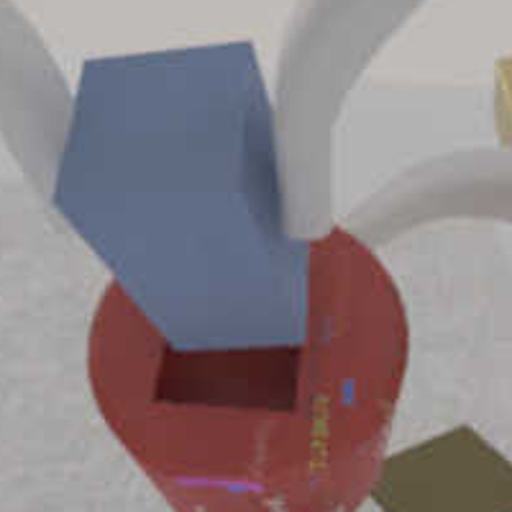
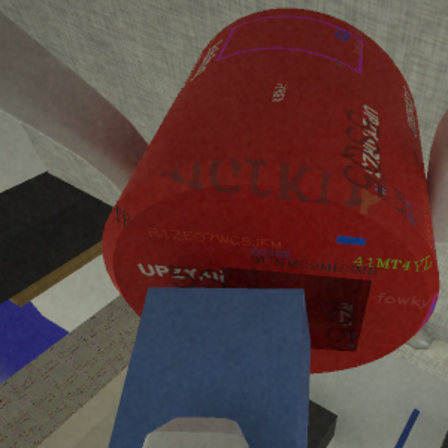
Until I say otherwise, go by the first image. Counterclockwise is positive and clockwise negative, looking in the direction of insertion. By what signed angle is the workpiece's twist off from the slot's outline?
+4°
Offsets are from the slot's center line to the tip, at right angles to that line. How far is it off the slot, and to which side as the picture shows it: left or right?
3.2 mm to the right
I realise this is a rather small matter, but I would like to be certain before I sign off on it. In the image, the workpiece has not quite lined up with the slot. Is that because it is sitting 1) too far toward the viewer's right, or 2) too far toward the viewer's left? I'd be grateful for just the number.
1
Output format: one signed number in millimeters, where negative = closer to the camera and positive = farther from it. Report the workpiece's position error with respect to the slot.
7.2
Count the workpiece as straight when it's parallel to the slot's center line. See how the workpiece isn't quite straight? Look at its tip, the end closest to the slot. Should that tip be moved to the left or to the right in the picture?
Left
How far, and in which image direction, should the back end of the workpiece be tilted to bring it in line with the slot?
9° to the right
